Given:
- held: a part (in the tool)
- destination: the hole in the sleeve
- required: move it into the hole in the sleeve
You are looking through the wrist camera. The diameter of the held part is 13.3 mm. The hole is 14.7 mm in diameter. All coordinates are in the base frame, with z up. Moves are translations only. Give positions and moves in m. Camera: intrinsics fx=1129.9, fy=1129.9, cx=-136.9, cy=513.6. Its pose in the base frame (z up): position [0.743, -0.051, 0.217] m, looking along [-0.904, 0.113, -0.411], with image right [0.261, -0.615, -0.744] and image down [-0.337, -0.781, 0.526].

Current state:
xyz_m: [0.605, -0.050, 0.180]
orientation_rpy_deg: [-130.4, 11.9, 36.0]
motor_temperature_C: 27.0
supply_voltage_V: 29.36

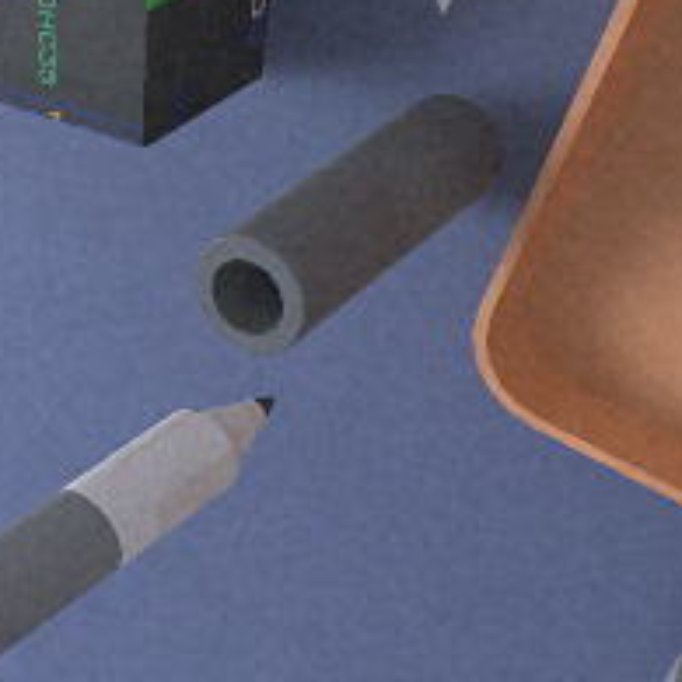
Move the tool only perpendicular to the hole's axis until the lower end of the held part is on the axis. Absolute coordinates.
[0.588, -0.034, 0.180]
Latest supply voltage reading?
29.36 V
